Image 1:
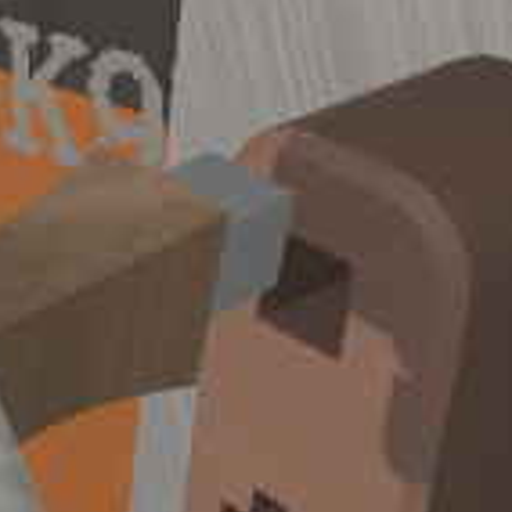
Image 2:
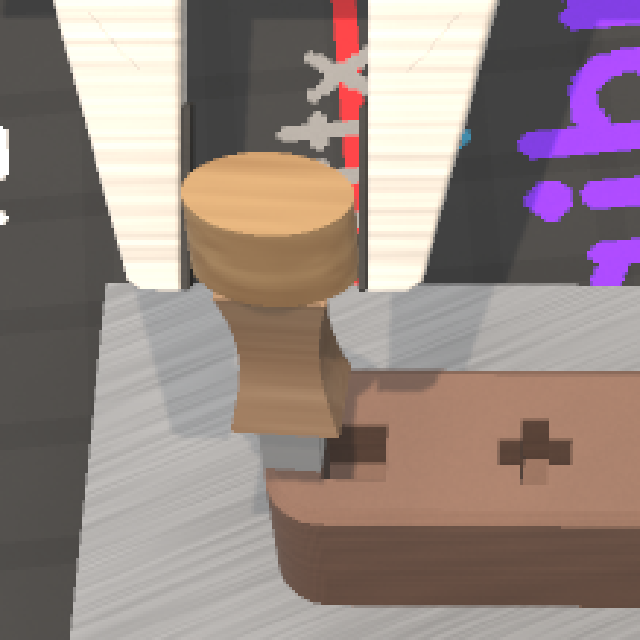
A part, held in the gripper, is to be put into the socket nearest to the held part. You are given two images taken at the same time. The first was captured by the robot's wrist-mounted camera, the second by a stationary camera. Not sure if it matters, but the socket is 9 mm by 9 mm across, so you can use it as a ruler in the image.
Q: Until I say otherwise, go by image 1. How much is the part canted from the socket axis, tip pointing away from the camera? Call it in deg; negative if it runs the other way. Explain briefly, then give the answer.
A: If it were straight, the part would be seen about 46° from end-on
It's seen about 42° from end-on
Its back end leans 46 - 42 = 4° towards the camera, so its tip points away from the camera
=> 4
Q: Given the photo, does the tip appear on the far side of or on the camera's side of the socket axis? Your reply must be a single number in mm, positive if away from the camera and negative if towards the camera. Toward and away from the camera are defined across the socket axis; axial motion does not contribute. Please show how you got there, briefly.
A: Image 1: tip at (245, 216), socket at (302, 294)
Image 2: tip at (296, 446), socket at (354, 451)
Let g be the gap along the axis, d the offset away from image 1's camera, and s the offset downward in image 1
s ≈ -7.6 mm
In image 1 it looks 1.5 mm out along the axis: 0.71 g + 0.7 d + 0.02 s = 1.5
In image 2 it looks 1.8 mm out along the axis: 0.48 g - 0.75 d + 0.46 s = 1.8
Solving: g = 5.7 mm, d = -3.4 mm
=> -3.4
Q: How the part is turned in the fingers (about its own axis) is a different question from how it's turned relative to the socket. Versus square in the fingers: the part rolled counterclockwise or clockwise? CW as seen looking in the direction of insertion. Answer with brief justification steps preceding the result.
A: Across its tip, its midline runs from (206, 196) to (286, 237)
Square in the fingers, that would run from (205, 199) to (287, 234)
So it's rolled about 4° clockwise
=> Clockwise
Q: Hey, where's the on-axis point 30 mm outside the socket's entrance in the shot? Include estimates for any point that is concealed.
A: (32, 414)
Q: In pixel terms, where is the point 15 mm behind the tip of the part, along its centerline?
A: (122, 278)
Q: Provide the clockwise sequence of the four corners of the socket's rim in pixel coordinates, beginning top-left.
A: (268, 225), (353, 267), (337, 362), (255, 318)
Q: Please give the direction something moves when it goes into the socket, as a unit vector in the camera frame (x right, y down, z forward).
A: [0.80, -0.33, 0.51]
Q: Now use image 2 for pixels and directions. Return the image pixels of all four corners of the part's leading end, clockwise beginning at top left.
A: (272, 420), (327, 424), (320, 471), (264, 467)
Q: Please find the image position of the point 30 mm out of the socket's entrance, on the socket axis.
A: (342, 346)
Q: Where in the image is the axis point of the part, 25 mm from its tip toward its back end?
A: (284, 344)
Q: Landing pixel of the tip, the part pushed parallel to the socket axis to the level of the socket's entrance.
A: (299, 465)
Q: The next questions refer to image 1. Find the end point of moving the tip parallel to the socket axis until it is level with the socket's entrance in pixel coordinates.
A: (293, 197)
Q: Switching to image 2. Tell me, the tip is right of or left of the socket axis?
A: Left
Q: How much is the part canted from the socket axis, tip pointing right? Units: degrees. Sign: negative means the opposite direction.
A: -1
